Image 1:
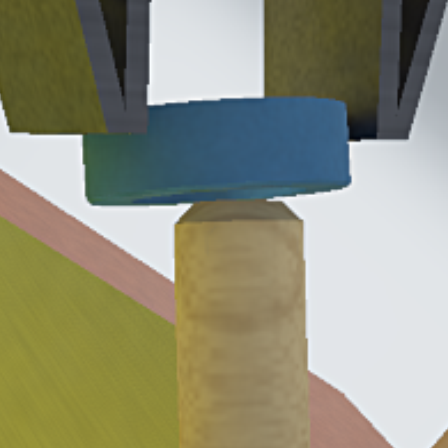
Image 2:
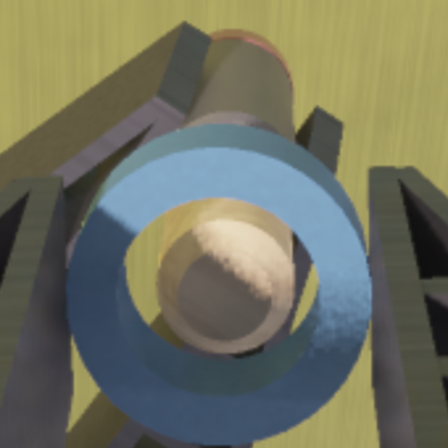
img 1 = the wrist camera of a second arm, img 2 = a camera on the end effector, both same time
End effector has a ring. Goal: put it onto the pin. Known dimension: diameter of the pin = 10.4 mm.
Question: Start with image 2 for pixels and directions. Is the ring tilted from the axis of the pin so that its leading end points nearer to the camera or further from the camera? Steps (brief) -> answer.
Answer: If it were straight, the ring would be seen about 21° from end-on
It's seen about 20° from end-on
Its rear end leans 21 - 20 = 1° nearer to the camera, so its leading end points further from the camera
=> further

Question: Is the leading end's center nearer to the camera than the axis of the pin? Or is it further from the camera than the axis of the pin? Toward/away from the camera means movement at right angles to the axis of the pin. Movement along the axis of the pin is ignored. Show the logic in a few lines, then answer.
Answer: Image 2: leading end at [222, 265], pin at [224, 295]
Image 1: leading end at [219, 196], pin at [237, 201]
Let g be the gap along the axis, d the offset away from image 2's camera, and s the offset to the right in image 2
s ≈ -0.3 mm
In image 2 it looks -2.2 mm out along the axis: 0.37 g + 0.93 d = -2.2
In image 1 it looks 0.5 mm out along the axis: 1.0 g + 0.04 d - 0.02 s = 0.5
Solving: g = 0.6 mm, d = -2.6 mm
=> nearer

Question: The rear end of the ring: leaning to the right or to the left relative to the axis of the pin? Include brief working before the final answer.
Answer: Leading end at [222, 265]
10 mm back along its center line: [215, 315]
If it were straight, that would be at [220, 319]
The difference has a component of 4.6 px to the left
At about 14.64 px/mm, that's 4.6 / 14.64 = 0.3 mm
Its rear end leans asin(0.3 / 10) = 2° that way, so its leading end points to the right
=> left

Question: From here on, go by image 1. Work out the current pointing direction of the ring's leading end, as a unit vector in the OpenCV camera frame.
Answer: [0.07, 1.00, -0.02]

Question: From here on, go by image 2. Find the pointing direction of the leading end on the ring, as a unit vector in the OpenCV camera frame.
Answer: [0.04, -0.08, 1.00]

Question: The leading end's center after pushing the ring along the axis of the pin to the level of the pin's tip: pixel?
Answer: [222, 262]

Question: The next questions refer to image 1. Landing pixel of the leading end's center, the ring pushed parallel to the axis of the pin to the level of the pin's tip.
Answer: [219, 203]
